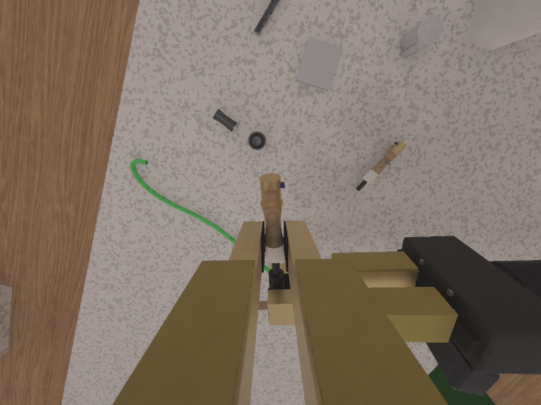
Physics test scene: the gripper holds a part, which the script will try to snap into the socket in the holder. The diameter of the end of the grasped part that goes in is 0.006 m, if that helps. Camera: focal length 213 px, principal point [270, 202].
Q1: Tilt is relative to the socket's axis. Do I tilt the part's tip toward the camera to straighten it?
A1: Yes.
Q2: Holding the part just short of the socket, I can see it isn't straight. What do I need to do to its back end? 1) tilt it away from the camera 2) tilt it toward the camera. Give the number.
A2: 1
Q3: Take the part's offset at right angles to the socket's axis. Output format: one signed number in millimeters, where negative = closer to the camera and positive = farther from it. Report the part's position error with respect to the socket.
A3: -2.9
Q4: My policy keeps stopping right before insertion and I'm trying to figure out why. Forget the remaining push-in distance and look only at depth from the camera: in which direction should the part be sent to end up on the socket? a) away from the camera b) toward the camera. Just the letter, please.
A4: a
